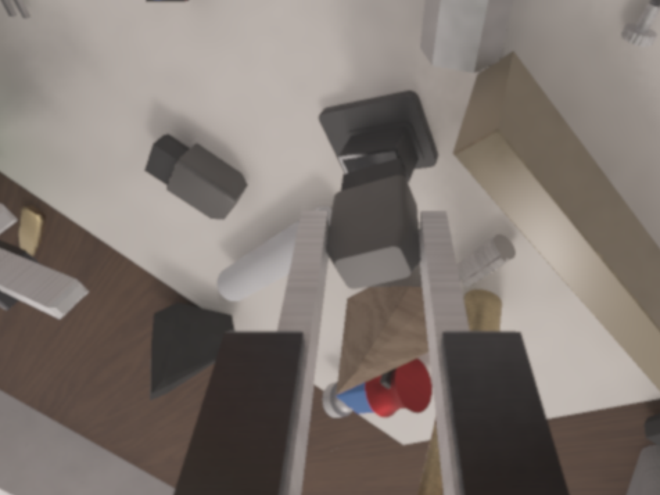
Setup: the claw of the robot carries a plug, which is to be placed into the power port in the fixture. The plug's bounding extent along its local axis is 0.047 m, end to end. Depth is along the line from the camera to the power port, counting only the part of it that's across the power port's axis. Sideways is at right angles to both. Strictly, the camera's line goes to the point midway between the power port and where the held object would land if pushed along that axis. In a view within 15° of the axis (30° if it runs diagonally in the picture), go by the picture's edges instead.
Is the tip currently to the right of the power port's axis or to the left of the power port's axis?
right
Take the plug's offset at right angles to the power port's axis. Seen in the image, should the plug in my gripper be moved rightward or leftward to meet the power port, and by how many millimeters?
Leftward, 3.0 mm
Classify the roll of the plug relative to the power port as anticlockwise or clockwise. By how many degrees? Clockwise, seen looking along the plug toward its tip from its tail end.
0°
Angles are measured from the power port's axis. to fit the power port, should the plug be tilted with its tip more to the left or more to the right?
right
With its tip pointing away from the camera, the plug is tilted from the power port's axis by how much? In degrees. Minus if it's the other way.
9
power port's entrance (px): (373, 169)
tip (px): (376, 179)
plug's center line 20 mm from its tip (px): (375, 211)
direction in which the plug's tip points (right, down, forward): [0.03, -0.60, 0.80]
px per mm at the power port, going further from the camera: 1.9
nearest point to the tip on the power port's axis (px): (369, 176)
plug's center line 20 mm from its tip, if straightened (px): (360, 212)
